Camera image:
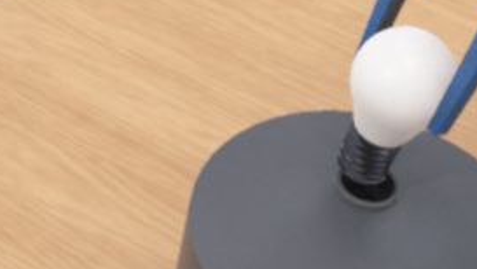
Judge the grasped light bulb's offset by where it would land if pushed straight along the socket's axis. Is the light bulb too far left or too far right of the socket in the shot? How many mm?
Left, 4 mm

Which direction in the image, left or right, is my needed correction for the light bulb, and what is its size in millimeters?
Right, 4 mm

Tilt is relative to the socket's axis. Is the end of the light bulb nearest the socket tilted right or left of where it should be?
left

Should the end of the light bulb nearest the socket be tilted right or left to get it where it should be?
right

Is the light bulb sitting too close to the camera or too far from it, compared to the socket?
Too far

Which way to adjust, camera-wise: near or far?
Near.

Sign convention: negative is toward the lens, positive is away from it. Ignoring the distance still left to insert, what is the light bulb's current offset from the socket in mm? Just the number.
2
